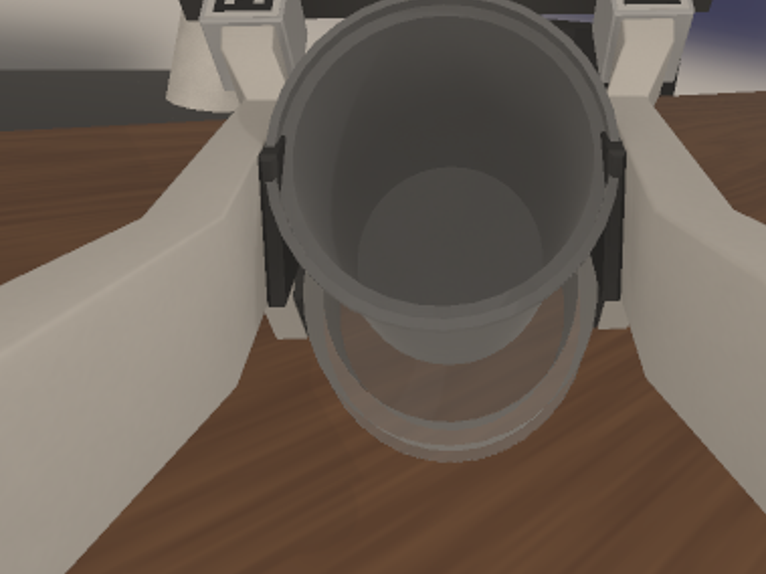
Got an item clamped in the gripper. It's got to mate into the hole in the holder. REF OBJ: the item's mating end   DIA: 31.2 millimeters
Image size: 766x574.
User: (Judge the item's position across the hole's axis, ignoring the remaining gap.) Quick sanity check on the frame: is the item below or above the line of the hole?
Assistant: Above
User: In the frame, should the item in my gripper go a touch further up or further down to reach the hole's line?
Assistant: down
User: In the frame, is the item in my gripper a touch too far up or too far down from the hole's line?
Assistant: up
